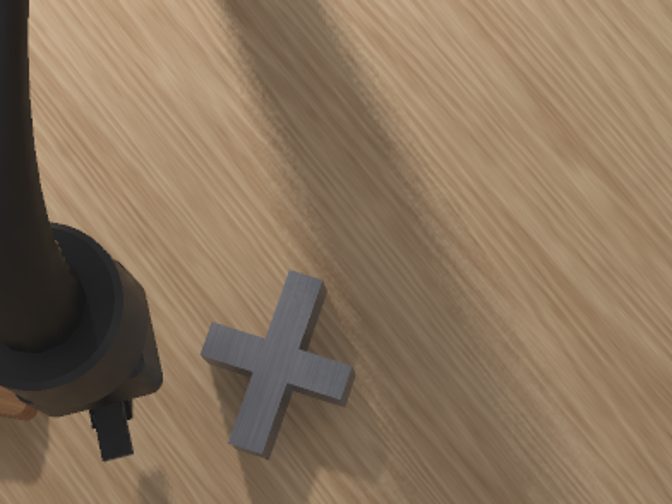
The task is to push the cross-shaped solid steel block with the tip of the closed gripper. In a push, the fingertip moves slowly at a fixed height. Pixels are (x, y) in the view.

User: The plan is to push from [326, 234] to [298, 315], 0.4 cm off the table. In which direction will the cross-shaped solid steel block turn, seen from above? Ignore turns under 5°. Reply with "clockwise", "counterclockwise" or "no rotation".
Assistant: no rotation
